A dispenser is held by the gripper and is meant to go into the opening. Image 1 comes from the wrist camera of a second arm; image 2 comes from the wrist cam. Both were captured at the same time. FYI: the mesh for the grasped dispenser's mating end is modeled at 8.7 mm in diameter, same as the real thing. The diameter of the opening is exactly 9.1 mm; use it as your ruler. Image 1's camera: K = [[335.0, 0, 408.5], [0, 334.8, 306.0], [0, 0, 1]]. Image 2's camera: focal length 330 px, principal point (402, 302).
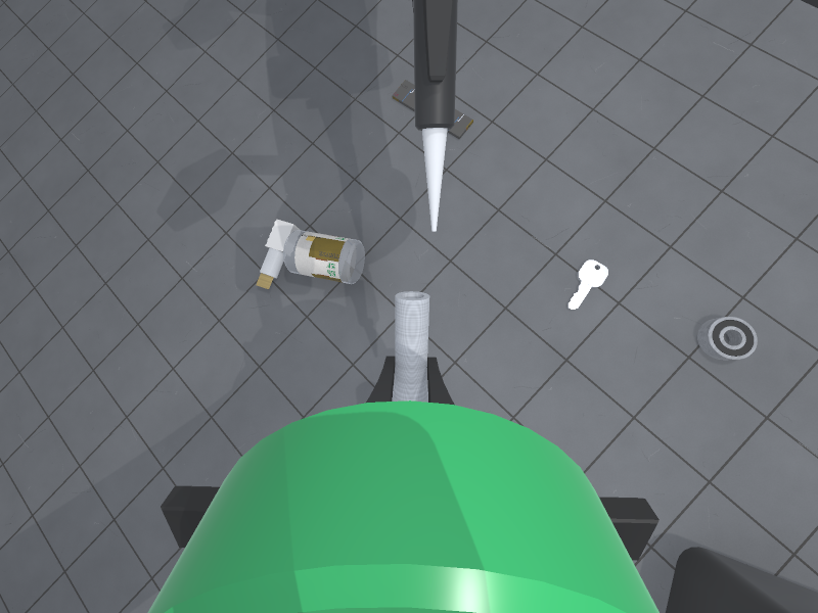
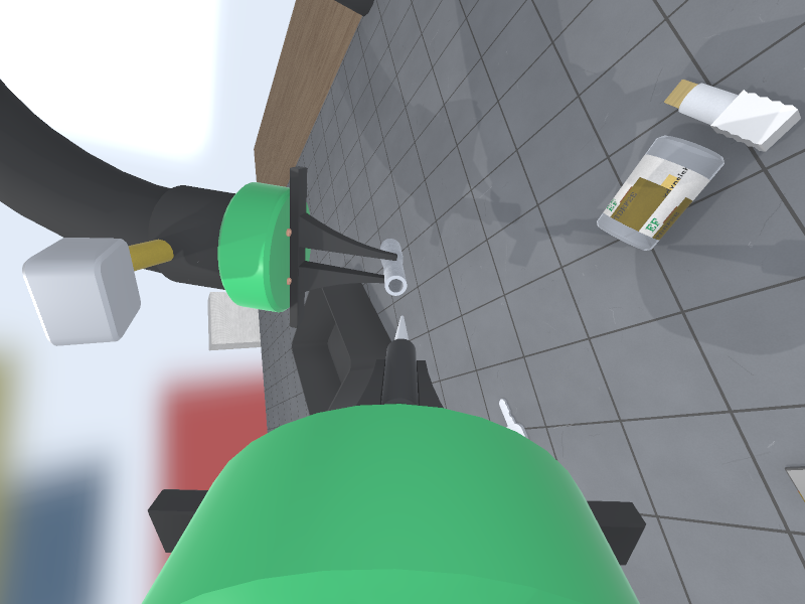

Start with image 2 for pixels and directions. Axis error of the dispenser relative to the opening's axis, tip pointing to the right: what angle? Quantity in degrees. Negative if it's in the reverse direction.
4.6

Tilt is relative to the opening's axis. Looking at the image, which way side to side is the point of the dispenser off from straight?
Right

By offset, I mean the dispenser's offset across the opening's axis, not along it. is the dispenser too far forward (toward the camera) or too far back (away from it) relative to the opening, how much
too far back, 8.2 mm

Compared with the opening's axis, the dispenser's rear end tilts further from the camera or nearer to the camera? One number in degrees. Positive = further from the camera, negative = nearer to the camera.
-3.6

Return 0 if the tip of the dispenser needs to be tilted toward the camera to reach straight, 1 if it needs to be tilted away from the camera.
0
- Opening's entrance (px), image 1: (412, 295)
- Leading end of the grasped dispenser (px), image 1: (434, 230)
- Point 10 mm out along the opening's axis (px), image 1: (413, 270)
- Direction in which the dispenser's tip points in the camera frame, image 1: [0.02, 0.92, 0.39]
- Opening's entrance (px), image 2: (395, 285)
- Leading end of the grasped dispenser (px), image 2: (402, 317)
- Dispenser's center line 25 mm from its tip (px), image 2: (401, 339)
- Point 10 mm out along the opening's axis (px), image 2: (396, 292)
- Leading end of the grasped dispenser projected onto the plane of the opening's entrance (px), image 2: (399, 297)
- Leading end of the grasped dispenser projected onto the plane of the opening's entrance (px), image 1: (431, 294)
